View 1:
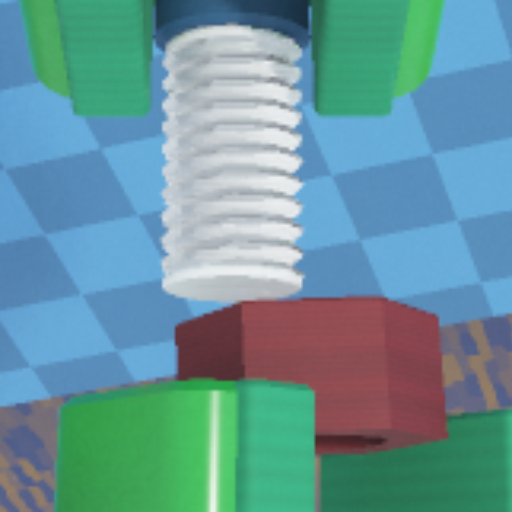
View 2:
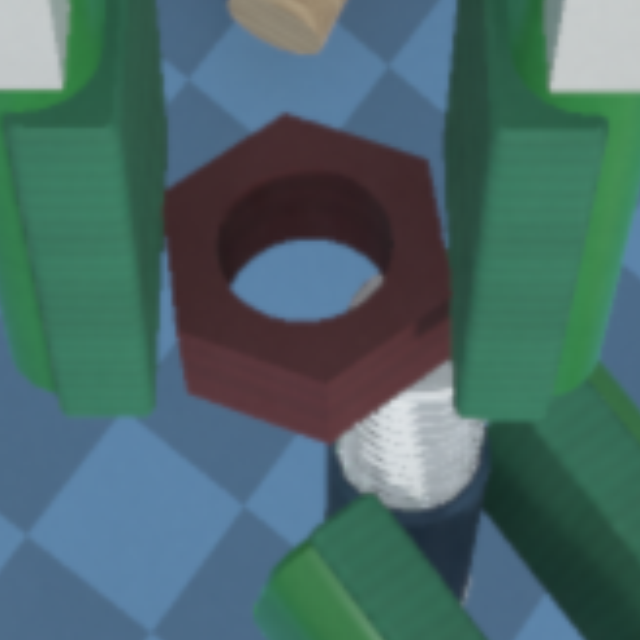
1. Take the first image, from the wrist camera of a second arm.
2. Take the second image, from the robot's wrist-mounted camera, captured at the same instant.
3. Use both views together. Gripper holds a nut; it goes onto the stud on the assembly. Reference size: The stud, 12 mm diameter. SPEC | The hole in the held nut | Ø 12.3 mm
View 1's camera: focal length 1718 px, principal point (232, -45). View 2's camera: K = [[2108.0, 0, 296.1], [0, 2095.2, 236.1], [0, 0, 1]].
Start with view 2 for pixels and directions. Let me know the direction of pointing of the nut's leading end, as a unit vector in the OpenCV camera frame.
[0.03, 0.50, 0.86]
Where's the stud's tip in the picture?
(421, 327)
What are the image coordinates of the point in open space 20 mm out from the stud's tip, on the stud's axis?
(436, 182)
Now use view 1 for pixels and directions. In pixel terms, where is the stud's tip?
(232, 289)
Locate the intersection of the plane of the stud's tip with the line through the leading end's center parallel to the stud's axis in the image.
(306, 302)
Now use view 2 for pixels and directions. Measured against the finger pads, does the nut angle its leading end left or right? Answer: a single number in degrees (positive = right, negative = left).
2
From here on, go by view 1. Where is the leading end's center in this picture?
(306, 318)
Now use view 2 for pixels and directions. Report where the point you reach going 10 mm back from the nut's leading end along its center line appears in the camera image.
(304, 244)
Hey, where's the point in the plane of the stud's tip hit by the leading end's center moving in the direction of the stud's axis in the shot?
(309, 320)
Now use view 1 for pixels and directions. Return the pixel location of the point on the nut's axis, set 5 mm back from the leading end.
(309, 379)
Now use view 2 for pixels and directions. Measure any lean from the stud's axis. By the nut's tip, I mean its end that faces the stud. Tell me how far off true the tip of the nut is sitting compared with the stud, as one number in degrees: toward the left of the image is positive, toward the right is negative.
-2°
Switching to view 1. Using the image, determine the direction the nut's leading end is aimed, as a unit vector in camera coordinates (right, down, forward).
[-0.04, -0.93, 0.37]
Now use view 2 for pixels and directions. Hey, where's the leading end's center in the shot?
(309, 311)
